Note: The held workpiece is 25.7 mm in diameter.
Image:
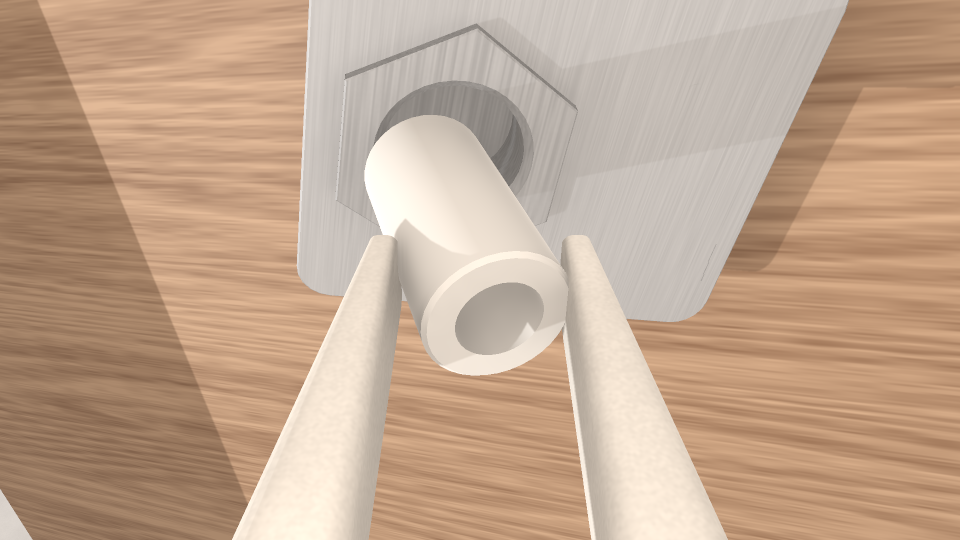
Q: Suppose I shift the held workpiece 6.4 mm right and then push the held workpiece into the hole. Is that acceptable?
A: Not yet. Tilt the held workpiece's back end 11.7° left, pivoting on its tip. Then make that move, and guide it straight in.
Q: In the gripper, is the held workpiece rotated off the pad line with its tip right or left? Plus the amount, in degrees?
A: left, 17.6°
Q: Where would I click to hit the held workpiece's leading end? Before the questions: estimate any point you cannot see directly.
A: [425, 171]
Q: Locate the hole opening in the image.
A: [454, 157]
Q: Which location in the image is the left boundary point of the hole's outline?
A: [382, 165]
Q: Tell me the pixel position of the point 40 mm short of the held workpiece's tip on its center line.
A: [483, 286]
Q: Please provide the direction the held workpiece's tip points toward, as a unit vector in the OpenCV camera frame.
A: [-0.30, -0.59, 0.75]
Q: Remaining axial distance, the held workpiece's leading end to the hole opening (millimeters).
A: 2.8 mm
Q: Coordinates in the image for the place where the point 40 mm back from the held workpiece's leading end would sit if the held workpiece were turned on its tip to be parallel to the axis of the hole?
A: [434, 290]
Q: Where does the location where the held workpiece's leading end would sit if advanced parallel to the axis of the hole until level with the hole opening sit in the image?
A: [424, 165]
